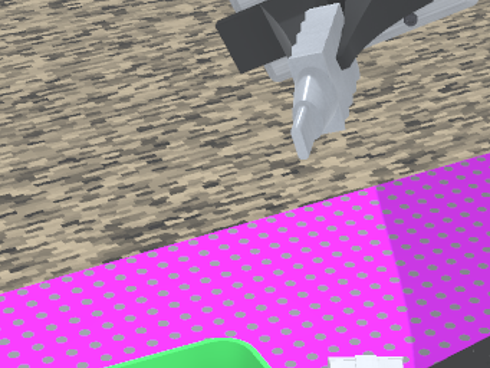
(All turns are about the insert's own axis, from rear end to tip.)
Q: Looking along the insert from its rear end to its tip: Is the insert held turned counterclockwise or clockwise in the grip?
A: counterclockwise
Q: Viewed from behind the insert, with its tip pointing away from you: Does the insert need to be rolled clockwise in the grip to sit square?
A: yes
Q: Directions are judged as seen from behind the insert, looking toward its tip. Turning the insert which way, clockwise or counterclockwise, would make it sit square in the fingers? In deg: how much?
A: 10° clockwise
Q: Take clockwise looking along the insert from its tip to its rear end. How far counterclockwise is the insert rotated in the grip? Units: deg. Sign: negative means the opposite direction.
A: -10
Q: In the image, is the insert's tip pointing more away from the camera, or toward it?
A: toward
